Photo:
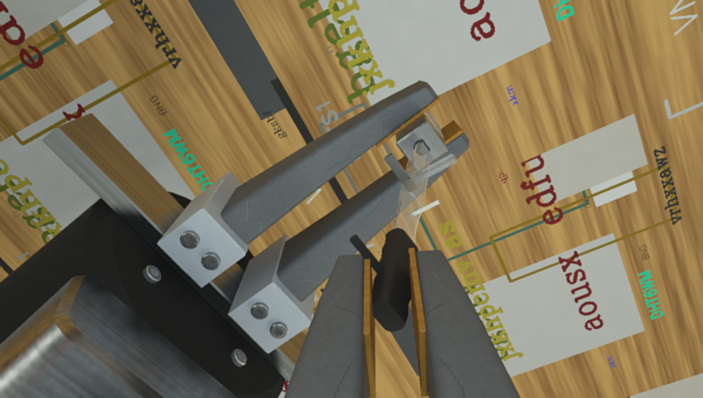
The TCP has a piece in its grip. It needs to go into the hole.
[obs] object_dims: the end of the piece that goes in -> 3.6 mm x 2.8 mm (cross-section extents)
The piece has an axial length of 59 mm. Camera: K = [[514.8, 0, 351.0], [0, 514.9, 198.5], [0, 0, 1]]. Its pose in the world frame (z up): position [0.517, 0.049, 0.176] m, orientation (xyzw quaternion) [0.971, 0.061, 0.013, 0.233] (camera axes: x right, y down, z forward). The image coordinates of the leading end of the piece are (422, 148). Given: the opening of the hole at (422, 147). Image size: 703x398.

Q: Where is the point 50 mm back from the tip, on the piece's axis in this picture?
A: (394, 278)
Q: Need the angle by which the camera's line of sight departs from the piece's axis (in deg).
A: 26°
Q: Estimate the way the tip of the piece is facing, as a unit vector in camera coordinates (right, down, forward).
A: [0.21, -0.52, 0.83]
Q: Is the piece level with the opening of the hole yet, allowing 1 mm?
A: Yes
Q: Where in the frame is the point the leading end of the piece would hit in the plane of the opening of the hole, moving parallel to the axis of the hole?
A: (422, 147)
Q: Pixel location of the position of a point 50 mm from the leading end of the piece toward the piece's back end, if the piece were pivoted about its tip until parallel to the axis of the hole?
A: (441, 245)
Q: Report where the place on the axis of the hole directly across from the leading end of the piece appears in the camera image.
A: (422, 148)
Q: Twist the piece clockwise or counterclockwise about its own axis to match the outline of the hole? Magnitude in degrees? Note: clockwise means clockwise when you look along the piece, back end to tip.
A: Counterclockwise, 2°
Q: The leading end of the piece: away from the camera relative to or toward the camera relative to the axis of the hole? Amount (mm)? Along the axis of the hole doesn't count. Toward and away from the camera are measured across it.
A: 0 mm
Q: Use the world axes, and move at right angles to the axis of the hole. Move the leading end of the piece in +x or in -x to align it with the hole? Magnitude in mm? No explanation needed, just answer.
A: 0 mm
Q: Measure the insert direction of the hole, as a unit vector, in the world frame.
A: [0.07, -0.05, -1.00]
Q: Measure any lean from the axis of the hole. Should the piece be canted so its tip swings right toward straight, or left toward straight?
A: Left
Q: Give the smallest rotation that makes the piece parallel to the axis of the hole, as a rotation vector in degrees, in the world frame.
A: [-9, 7, -1]
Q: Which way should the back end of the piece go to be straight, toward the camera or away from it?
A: Toward the camera, by 6°.
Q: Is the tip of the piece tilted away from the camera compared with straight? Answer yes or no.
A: no
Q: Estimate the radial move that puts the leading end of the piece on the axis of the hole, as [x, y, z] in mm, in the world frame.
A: [0.0, -0.1, 0.0]
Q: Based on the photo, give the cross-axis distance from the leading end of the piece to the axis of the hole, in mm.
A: 0 mm
